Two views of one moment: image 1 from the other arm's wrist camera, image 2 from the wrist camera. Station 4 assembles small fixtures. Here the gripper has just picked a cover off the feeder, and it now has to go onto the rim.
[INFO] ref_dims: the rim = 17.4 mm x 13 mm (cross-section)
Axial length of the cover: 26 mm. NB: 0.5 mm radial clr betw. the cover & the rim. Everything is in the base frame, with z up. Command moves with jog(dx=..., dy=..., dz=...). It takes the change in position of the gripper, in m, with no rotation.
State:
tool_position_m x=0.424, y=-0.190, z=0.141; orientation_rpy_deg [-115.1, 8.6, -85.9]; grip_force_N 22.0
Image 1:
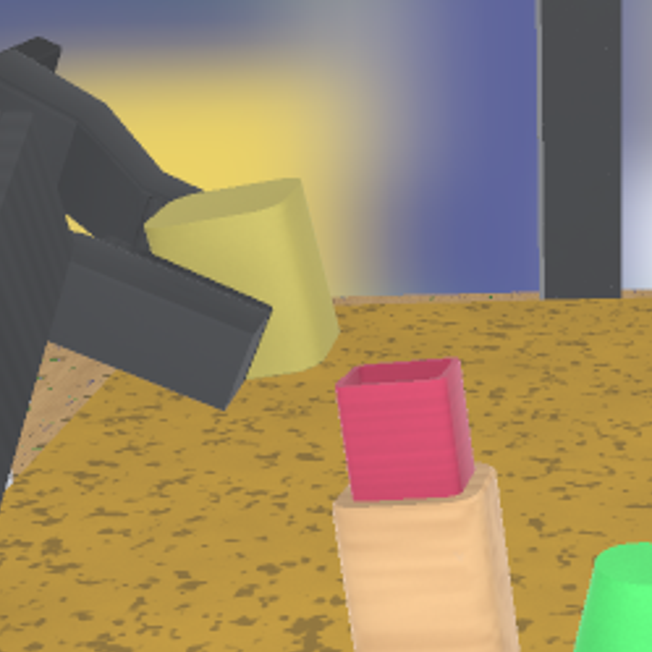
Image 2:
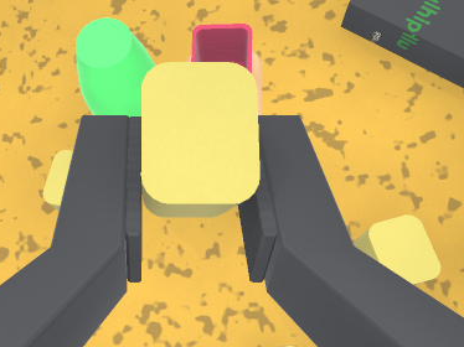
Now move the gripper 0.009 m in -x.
jog(dx=-0.009, dy=0.000, dz=0.000)
